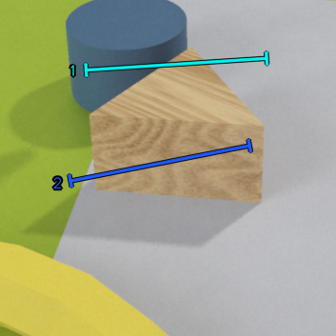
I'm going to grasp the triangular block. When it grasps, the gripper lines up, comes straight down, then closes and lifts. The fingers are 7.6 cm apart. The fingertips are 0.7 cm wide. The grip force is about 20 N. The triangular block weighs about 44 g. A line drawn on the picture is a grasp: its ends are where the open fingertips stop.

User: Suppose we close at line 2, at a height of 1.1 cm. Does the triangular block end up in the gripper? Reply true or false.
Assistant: true
